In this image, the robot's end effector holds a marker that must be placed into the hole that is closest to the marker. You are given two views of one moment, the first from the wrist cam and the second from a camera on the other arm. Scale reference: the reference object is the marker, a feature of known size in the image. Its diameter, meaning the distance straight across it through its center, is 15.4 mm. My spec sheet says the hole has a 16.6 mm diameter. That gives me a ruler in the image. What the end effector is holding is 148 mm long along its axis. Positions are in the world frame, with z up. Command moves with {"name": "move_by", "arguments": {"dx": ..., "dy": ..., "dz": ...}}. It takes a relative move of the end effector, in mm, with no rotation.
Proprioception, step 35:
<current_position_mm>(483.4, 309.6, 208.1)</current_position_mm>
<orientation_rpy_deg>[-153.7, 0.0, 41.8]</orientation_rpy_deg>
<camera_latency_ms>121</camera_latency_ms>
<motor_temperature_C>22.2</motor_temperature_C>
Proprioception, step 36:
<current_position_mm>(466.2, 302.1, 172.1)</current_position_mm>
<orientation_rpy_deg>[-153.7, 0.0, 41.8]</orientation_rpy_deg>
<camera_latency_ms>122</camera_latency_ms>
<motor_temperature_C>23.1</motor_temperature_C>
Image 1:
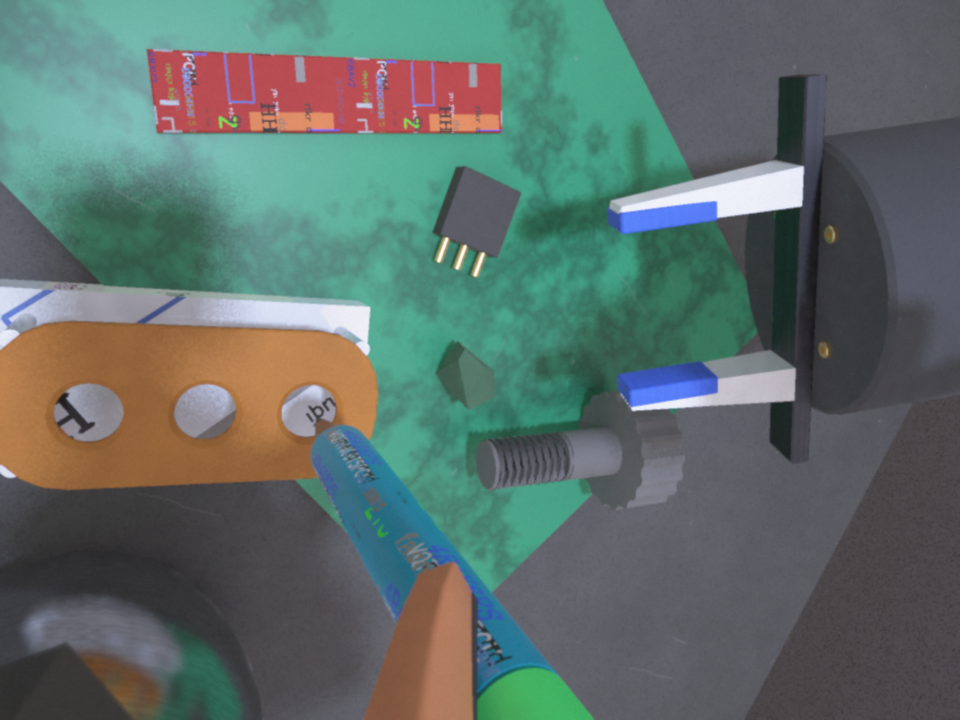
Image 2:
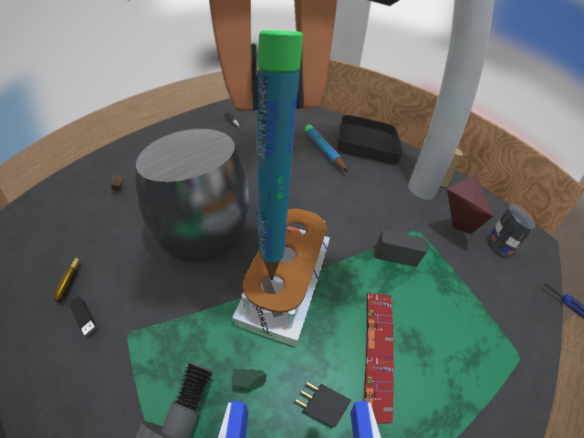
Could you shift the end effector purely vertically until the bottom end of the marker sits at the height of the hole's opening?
{"name": "move_by", "arguments": {"dx": 0.0, "dy": 0.0, "dz": -6.0}}
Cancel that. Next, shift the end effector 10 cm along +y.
{"name": "move_by", "arguments": {"dx": 0.0, "dy": 100.0, "dz": 0.0}}
